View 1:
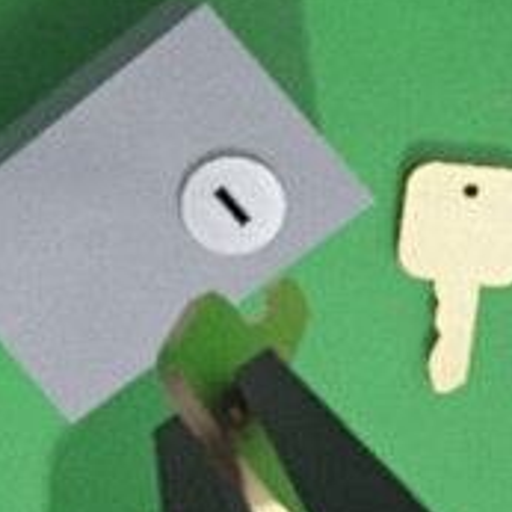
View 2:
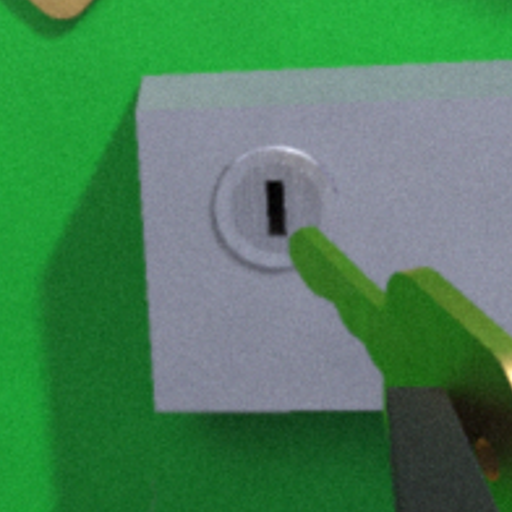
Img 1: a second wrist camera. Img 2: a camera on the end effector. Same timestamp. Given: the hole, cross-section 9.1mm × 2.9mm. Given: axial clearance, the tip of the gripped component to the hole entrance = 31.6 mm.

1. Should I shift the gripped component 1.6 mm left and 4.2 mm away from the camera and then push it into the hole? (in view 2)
Not yet. Swing the gripped component's back end 20° left and 16° toward the camera, pivoting on its tip. Then make that move, and push it straight in.

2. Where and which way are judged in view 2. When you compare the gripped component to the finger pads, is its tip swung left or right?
Left
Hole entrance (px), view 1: (232, 206)
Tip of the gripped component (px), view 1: (290, 285)
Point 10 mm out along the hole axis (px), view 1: (245, 221)
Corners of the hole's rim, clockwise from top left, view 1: (210, 192), (223, 183), (253, 219), (241, 228)
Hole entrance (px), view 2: (275, 208)
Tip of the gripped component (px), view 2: (296, 245)
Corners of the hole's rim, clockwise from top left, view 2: (264, 180), (283, 179), (286, 236), (268, 236)
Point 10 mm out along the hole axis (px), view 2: (280, 227)
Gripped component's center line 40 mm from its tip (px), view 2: (471, 425)
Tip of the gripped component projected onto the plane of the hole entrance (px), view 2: (280, 180)
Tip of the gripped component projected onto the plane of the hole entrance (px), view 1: (243, 226)

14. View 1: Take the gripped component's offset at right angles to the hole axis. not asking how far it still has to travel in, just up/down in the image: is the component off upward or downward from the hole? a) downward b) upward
a

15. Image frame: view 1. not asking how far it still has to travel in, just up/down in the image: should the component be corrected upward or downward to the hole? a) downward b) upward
b
